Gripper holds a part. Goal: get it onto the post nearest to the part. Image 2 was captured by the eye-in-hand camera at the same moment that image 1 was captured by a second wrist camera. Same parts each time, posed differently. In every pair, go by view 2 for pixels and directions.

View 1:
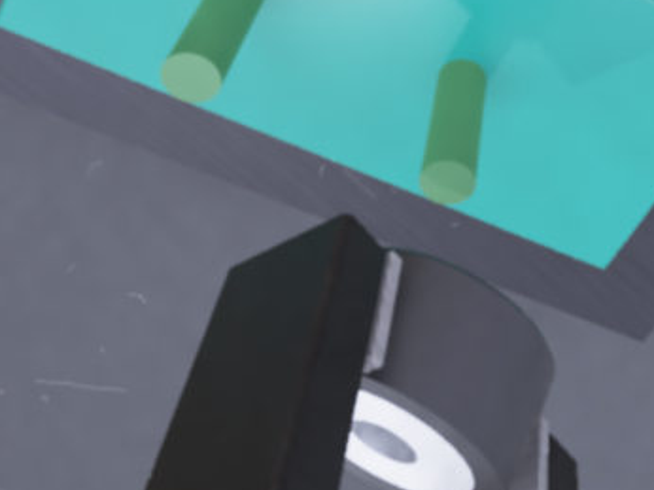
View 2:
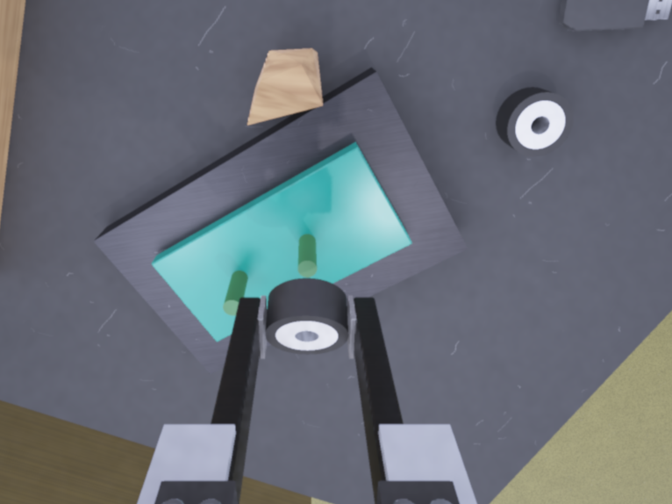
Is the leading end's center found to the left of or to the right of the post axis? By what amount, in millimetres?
0.0 mm

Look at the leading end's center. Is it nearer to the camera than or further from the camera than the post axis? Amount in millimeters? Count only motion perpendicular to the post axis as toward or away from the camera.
nearer, 3.1 mm

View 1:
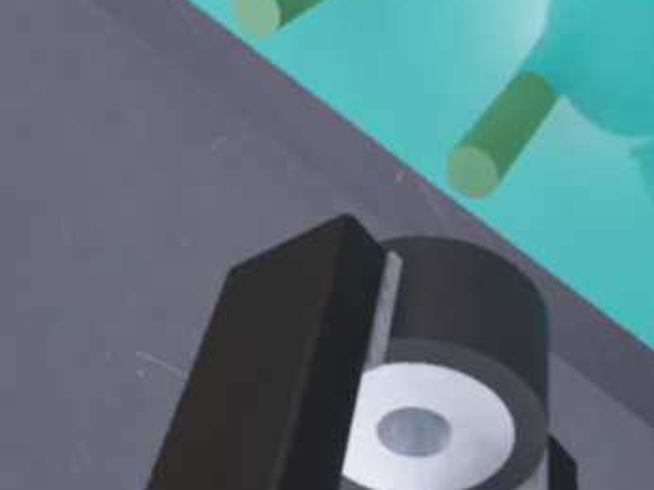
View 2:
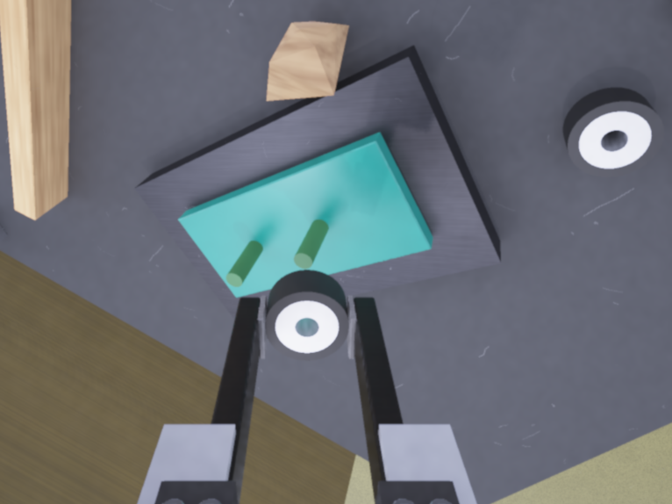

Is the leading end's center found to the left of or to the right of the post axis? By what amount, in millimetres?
right, 9.0 mm

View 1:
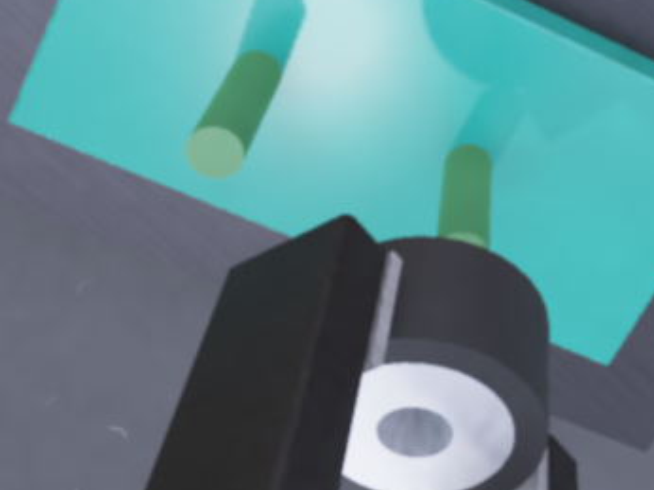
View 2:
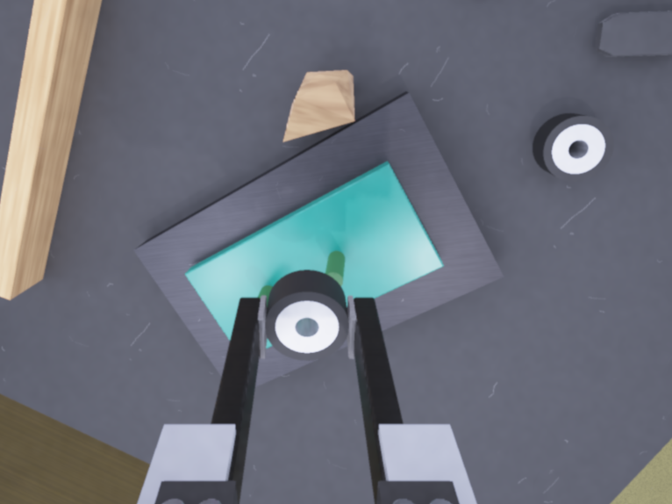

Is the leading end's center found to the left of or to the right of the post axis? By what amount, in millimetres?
left, 9.5 mm

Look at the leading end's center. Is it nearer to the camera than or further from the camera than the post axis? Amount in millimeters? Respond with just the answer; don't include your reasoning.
nearer, 0.9 mm

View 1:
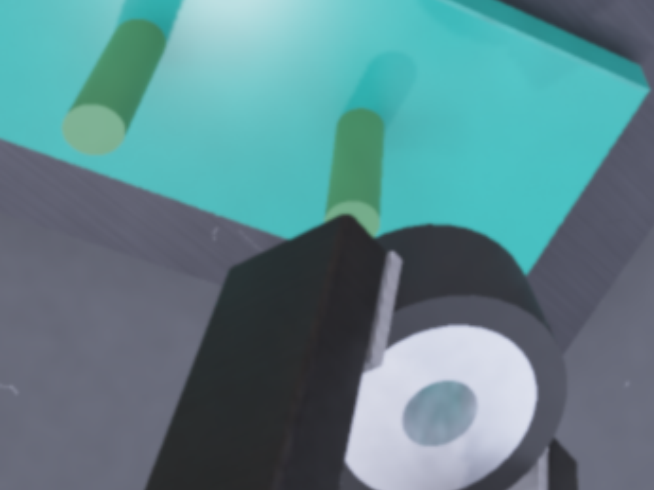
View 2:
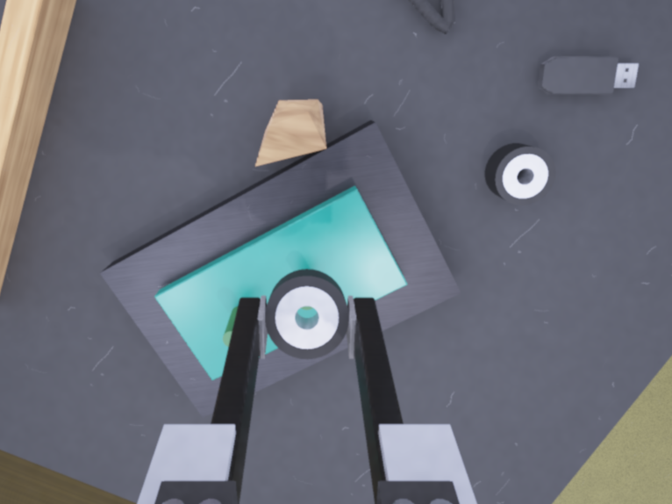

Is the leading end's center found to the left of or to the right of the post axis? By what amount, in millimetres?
right, 0.2 mm

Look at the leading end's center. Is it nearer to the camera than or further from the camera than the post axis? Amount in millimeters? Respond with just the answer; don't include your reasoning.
nearer, 12.2 mm

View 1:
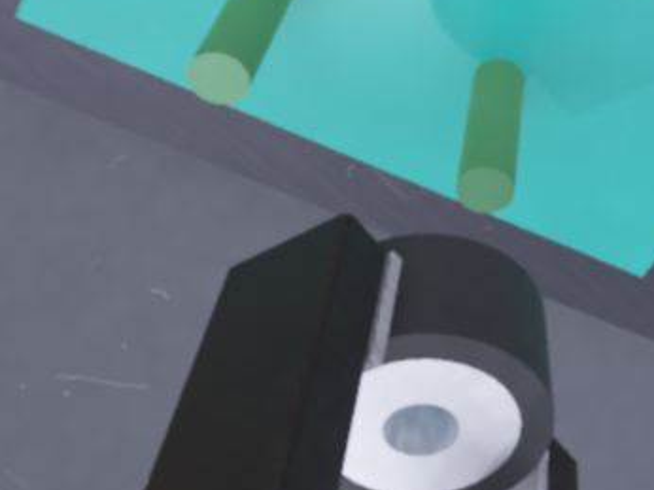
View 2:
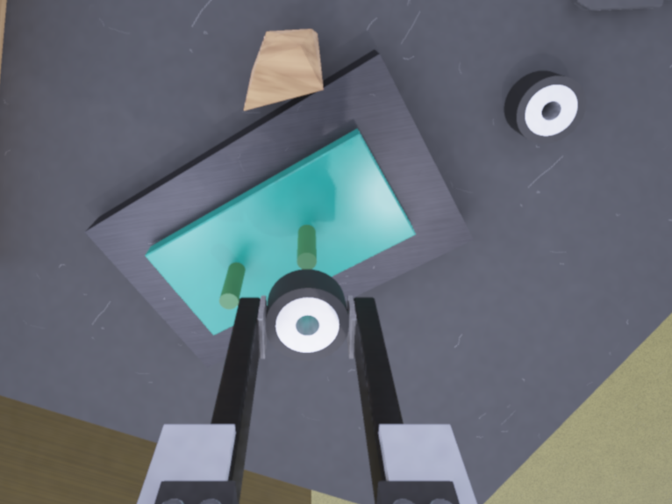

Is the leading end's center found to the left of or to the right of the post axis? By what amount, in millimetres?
left, 0.2 mm

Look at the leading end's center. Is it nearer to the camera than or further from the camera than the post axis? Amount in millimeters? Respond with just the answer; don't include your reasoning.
further, 7.0 mm
